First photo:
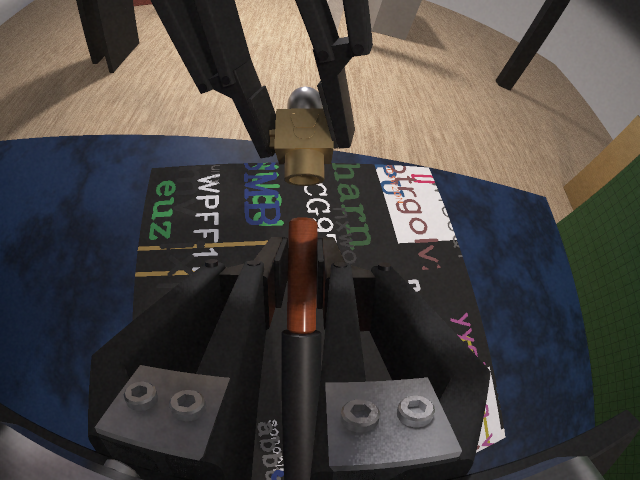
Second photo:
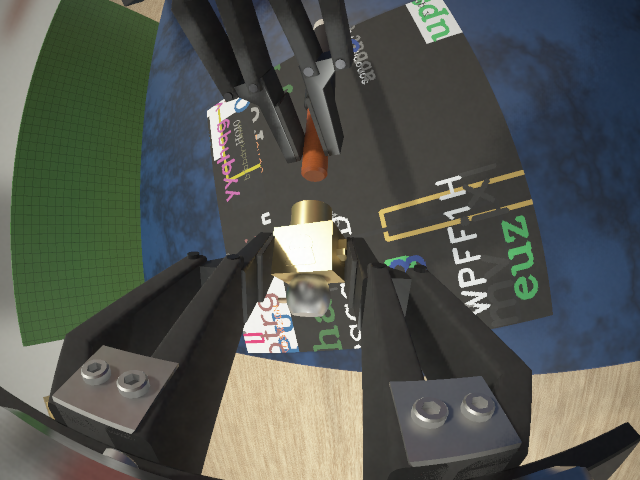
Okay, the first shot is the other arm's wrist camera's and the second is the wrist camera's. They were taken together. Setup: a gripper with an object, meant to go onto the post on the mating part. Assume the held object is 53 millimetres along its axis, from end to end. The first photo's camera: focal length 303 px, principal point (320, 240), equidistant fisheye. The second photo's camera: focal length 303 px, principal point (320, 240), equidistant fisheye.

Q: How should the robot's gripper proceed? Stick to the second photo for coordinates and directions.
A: It's lined up and straight, so guide it straight on.
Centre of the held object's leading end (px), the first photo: (304, 180)
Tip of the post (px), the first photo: (303, 219)
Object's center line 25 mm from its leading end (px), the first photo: (304, 136)
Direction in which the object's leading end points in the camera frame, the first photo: [0.00, 0.99, -0.11]
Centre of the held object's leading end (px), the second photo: (311, 209)
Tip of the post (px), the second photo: (314, 176)
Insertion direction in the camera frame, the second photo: [0.05, -0.93, 0.37]
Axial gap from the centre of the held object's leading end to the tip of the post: 20.5 mm
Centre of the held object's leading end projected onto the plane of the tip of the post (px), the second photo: (314, 176)
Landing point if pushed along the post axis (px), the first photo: (303, 219)
